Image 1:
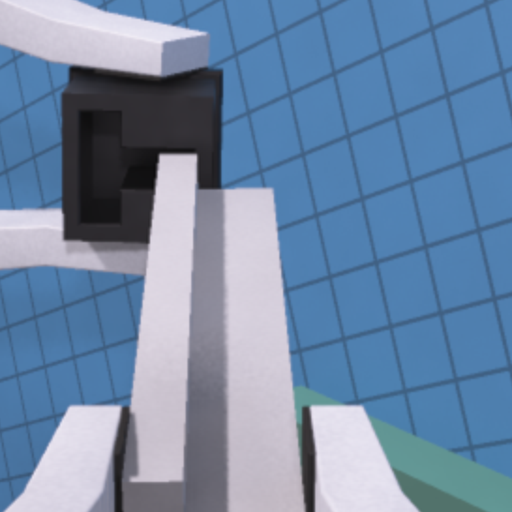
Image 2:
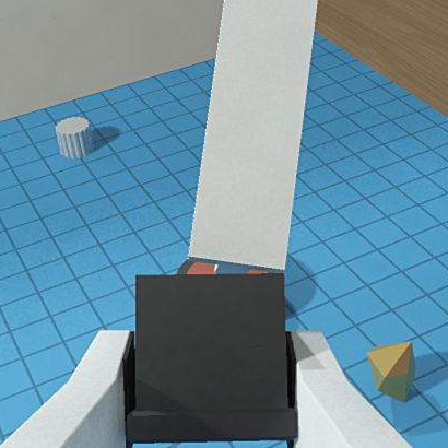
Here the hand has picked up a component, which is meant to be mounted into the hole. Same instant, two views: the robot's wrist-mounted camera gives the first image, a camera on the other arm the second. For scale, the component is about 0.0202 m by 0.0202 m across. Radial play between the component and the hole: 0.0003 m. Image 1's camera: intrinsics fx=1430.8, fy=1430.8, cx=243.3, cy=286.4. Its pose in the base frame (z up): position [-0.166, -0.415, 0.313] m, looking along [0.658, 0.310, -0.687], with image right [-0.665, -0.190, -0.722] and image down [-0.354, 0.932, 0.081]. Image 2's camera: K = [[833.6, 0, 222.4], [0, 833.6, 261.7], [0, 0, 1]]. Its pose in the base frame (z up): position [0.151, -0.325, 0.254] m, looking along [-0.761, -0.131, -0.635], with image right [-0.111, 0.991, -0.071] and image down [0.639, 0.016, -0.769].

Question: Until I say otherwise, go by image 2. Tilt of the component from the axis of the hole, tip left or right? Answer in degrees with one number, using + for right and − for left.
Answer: -8.5
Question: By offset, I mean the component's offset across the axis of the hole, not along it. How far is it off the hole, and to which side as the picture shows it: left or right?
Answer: 5 mm to the right
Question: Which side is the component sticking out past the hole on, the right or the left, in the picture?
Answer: right
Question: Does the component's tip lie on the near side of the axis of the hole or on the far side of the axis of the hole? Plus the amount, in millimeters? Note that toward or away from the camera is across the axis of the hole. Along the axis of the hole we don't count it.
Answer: 15 mm to the far side
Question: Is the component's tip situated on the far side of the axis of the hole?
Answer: Yes
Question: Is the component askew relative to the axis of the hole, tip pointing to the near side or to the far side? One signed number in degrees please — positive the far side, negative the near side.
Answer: -1.2
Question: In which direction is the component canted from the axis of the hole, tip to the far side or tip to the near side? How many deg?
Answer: 1.2° to the near side
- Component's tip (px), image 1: (217, 207)
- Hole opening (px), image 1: (137, 169)
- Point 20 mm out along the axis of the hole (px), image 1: (129, 192)
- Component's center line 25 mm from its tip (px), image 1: (217, 261)
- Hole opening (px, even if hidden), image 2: (208, 282)
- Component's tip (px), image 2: (232, 269)
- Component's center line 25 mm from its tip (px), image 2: (247, 159)
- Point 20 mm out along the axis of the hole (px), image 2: (207, 184)
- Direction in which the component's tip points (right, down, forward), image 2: [-0.13, 0.98, -0.15]
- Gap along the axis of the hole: 4 mm
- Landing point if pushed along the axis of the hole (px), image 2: (233, 289)
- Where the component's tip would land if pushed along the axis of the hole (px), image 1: (217, 202)
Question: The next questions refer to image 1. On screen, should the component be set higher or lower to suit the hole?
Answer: higher
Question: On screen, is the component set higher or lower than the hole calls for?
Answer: lower
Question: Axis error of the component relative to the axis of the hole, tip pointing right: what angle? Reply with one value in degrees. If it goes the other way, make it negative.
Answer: -0.7
